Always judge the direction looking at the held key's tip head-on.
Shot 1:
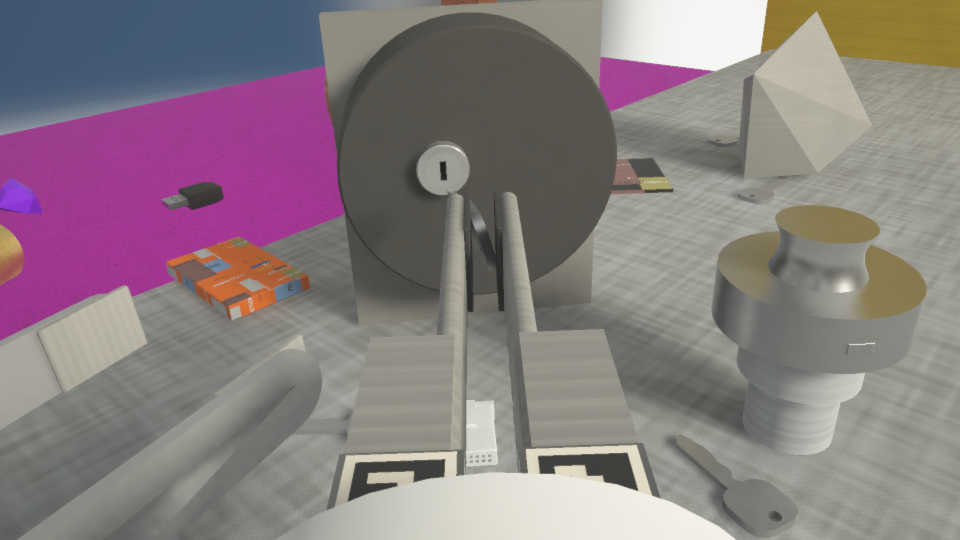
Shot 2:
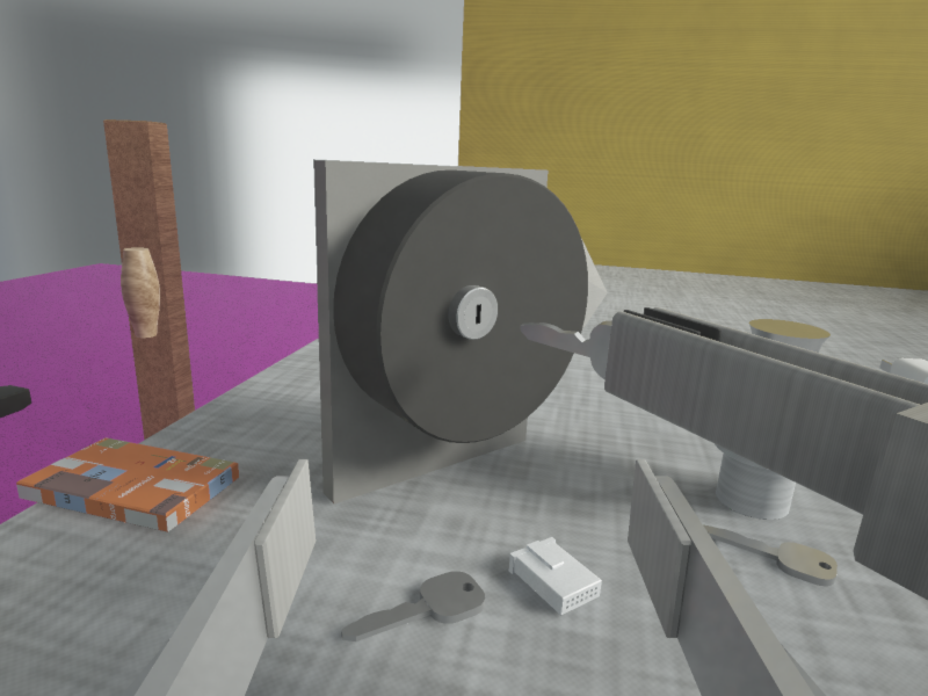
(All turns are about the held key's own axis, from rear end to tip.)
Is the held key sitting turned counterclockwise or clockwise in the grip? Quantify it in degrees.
Clockwise, 15 deg
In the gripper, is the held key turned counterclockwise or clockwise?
Clockwise
